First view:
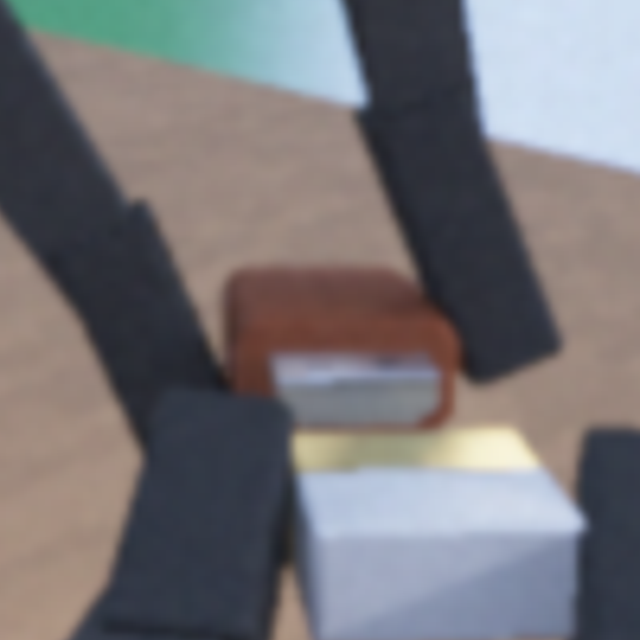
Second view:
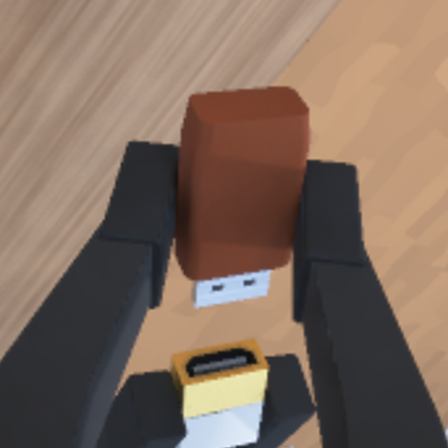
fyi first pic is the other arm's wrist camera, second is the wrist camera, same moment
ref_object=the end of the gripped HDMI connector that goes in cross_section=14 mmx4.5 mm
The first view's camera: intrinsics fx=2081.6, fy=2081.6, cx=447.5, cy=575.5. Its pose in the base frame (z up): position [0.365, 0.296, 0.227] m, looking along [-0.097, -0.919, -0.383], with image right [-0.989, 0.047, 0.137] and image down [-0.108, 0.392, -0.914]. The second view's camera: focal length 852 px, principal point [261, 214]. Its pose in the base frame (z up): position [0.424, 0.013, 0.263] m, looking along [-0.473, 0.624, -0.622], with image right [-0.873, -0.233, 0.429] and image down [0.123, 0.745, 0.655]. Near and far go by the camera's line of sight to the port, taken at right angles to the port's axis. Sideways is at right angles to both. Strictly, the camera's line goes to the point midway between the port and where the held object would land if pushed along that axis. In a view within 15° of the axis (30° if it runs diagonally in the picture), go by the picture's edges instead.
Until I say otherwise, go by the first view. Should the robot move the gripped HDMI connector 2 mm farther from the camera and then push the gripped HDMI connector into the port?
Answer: Yes. It's already straight, so go ahead.
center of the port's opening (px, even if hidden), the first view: [400, 489]
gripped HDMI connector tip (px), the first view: [358, 401]
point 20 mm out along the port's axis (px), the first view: [369, 427]
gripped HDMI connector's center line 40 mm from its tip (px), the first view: [315, 312]
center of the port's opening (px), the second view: [220, 361]
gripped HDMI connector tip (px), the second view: [227, 294]
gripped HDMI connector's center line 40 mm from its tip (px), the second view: [248, 108]
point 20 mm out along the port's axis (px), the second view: [228, 288]
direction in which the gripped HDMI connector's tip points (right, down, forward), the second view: [-0.11, 0.79, 0.60]
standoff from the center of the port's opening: 21 mm
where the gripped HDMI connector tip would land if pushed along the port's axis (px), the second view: [219, 369]
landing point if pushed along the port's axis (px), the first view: [389, 463]
